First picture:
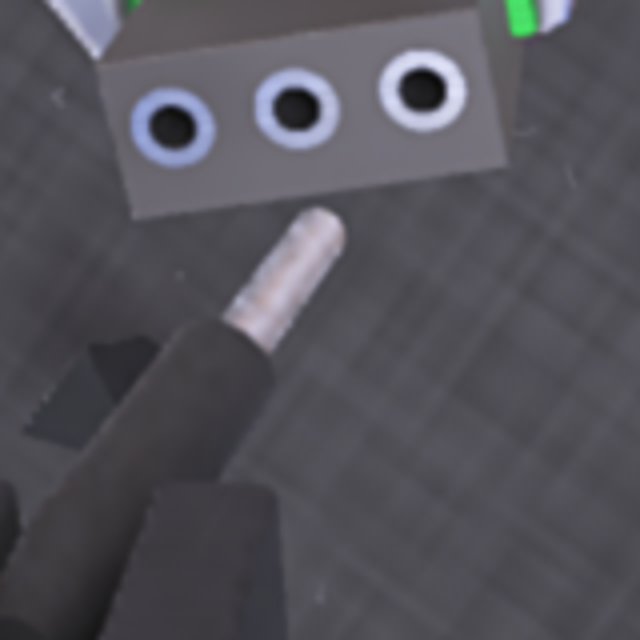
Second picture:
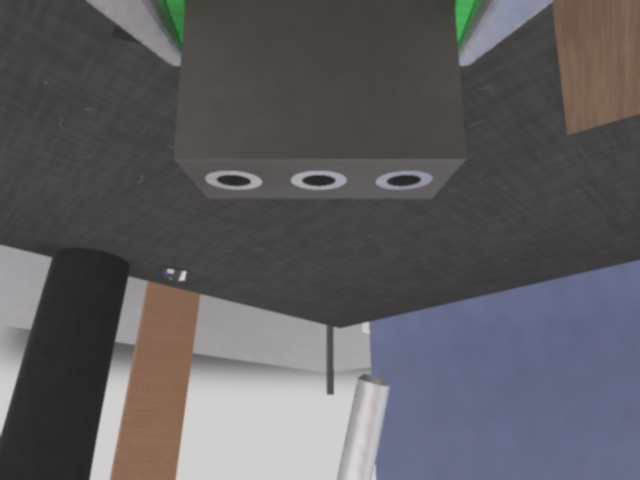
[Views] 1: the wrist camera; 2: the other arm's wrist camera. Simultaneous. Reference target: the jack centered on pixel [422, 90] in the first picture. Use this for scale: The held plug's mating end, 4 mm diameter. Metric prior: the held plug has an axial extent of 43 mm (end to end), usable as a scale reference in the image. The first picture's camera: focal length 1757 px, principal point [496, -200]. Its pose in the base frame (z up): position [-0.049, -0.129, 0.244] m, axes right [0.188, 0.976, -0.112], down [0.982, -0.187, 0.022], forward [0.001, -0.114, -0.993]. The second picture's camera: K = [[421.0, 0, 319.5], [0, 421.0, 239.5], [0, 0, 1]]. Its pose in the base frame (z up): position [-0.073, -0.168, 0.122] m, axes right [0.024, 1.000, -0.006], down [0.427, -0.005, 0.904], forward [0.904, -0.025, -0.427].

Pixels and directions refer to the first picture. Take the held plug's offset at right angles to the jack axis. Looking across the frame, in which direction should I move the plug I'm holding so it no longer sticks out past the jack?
To the right.

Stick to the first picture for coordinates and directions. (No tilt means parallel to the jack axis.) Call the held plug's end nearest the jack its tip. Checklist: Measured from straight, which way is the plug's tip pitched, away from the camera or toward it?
The tip is pitched 7° toward the camera.

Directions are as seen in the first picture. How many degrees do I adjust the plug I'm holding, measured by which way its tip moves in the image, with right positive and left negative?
-11°
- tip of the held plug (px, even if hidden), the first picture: [323, 228]
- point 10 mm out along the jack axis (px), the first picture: [410, 139]
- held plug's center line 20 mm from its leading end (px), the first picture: [208, 388]
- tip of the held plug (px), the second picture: [374, 377]
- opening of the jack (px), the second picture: [403, 180]
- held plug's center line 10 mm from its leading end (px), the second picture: [357, 463]
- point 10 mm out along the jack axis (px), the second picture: [406, 252]
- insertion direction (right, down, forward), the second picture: [0.00, -0.98, 0.20]
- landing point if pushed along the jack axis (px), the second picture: [369, 177]
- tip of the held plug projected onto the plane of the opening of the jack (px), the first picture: [368, 87]

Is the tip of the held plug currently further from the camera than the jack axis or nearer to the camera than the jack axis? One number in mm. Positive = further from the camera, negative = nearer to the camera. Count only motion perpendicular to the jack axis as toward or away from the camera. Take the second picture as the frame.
-1.8
